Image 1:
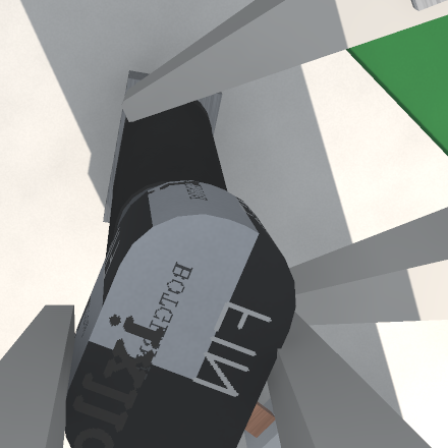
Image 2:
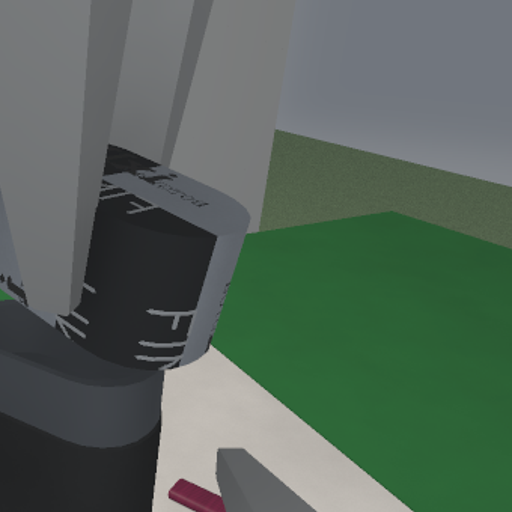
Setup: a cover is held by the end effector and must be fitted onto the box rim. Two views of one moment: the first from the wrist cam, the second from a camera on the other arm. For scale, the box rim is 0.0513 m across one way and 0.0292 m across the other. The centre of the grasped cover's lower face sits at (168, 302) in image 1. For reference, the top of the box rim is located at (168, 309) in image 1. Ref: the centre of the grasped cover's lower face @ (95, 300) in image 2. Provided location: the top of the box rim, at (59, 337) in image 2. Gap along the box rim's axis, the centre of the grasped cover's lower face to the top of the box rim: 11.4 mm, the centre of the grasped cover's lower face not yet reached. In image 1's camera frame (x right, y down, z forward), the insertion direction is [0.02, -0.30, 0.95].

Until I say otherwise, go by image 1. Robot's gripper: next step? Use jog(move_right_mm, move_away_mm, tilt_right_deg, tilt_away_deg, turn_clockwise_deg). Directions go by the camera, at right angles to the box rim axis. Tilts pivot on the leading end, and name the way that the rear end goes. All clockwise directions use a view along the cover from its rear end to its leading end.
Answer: jog(-0.2, 8.4, -2, 9, -12)
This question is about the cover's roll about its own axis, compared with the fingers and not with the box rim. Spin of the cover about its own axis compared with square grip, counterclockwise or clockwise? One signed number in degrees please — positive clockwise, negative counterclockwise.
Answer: 21.9
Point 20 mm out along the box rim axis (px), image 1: (170, 358)
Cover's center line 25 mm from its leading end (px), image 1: (177, 351)
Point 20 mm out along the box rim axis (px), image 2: (62, 257)
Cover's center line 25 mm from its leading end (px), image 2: (117, 195)
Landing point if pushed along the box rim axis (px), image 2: (92, 345)
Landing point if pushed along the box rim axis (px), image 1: (167, 277)
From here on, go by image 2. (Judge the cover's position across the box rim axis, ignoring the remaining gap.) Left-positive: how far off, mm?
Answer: -7.9 mm
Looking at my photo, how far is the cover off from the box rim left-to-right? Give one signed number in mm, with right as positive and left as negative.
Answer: +7.9 mm
